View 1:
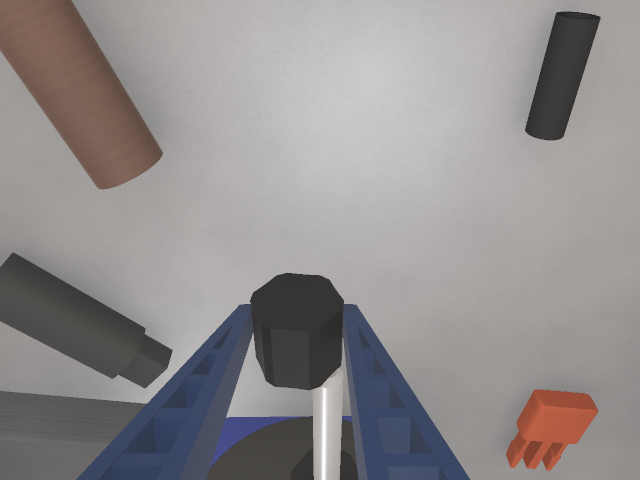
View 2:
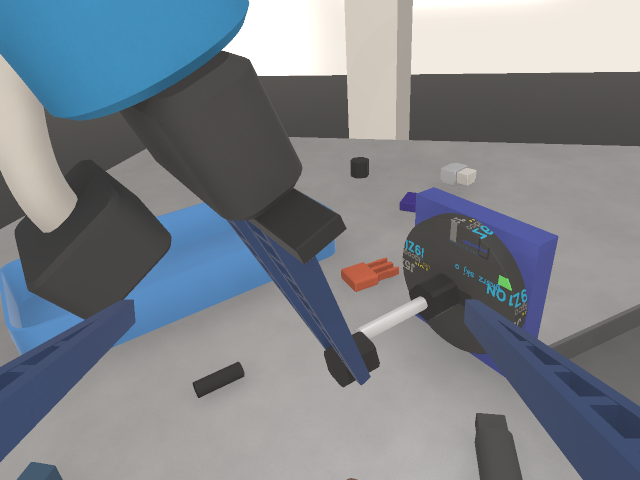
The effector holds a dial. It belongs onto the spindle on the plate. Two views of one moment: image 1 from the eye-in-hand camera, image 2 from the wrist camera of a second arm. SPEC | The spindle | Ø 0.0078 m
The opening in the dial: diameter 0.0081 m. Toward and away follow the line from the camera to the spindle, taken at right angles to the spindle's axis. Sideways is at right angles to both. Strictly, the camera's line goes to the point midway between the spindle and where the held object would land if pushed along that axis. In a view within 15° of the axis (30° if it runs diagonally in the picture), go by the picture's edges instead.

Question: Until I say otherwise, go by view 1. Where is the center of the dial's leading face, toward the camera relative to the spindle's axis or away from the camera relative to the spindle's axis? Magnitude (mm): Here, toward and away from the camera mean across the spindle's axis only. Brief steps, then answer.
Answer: View 1: leading end at (299, 357), spindle at (327, 371)
View 2: leading end at (366, 350), spindle at (357, 336)
Let g be the gap along the axis, d the offset away from view 1's camera, and s the offset to the right in view 1
s ≈ -7.2 mm
In view 1 it looks 3.1 mm out along the axis: 0.67 g + 0.74 d + 0.03 s = 3.1
In view 2 it looks 8.3 mm across the axis (down is positive): 0.68 d - 0.73 s = 8.3
Solving: g = 0.0 mm, d = 4.5 mm
=> away, 4.5 mm
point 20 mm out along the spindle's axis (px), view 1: (328, 310)
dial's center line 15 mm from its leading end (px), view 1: (297, 313)
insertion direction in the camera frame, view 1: [0.00, 0.83, 0.56]
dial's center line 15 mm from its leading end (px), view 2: (343, 363)
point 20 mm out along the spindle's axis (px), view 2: (326, 353)
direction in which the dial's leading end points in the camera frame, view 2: [0.82, -0.32, 0.47]
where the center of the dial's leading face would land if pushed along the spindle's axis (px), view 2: (366, 350)
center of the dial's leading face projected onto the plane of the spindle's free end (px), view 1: (299, 358)
